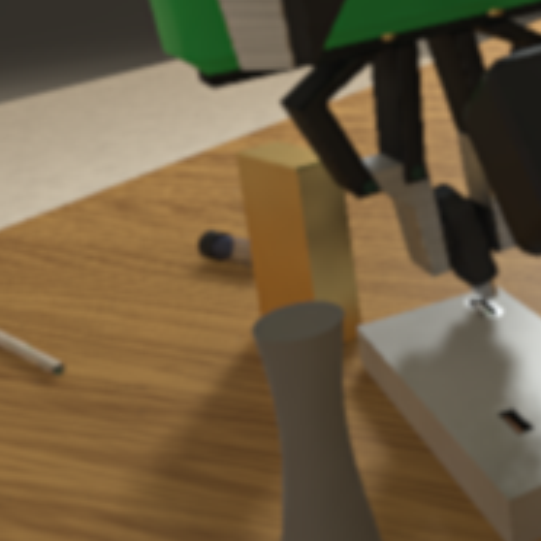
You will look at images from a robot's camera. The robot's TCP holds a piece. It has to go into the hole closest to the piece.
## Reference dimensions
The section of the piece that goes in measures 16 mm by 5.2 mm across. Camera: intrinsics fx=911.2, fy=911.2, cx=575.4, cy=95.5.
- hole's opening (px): (483,306)
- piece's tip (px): (484,291)
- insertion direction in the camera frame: [0.07, 0.97, 0.21]
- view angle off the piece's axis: 63.3°
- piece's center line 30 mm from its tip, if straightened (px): (476,207)
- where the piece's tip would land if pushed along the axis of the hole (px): (485,306)
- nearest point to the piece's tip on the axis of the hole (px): (481,292)
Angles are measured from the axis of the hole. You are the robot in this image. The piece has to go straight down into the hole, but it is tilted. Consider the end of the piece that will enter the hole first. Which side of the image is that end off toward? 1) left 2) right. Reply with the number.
2
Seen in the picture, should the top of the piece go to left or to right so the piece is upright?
right
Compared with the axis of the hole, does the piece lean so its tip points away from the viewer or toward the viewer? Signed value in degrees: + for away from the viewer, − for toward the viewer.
+4.0
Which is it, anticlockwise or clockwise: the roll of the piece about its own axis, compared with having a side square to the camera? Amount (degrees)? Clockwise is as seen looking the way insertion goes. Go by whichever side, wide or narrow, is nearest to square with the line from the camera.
Unclear from this view: somewhere between 1.0° anticlockwise and 30.0° anticlockwise. I'd look again from closer, or from another side.
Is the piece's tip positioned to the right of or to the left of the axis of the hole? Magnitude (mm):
right, 0.9 mm
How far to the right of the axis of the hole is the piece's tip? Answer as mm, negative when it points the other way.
+0.9
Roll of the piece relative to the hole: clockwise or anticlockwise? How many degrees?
Unclear from this view: somewhere between 11.0° clockwise and 18.0° anticlockwise. A closer look or another angle would help.
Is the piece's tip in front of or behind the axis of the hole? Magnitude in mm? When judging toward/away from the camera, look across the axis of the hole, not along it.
Hard to tell from this view: probably between 6.0 mm in front and 4.0 mm behind. I'd look again from closer, or from another side.
